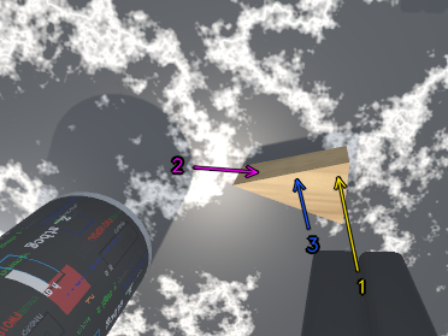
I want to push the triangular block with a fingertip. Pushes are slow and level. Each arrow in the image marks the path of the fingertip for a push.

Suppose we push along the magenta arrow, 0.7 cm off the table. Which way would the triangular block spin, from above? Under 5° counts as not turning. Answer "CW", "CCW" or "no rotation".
no rotation
